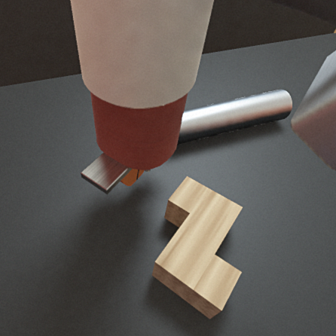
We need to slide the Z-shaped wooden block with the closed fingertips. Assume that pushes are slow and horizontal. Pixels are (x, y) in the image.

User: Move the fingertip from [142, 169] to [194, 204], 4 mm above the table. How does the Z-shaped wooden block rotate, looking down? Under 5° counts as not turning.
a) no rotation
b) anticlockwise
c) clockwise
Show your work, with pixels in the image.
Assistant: In the image, it goes mostly right.
The center of mass is at [197, 241]. Projected to the push's height, it's at [194, 246].
The push's line passes above the center of mass.
Pushing right, above the center of mass, turns it clockwise.
Answer: c
